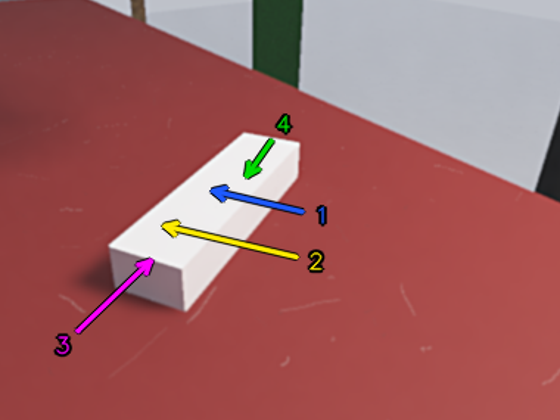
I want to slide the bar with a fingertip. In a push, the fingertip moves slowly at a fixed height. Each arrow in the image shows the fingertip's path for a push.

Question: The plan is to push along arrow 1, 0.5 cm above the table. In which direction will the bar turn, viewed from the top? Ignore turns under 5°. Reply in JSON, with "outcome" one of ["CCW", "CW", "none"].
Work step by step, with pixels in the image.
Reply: The push goes from [302, 211] to [213, 190].
In the image, it goes mostly left.
The center of mass is at [220, 204]. Projected to the push's height, it's at [221, 213].
The push's line passes above the center of mass.
Pushing left, above the center of mass, turns it counterclockwise.
Answer: {"outcome": "CCW"}
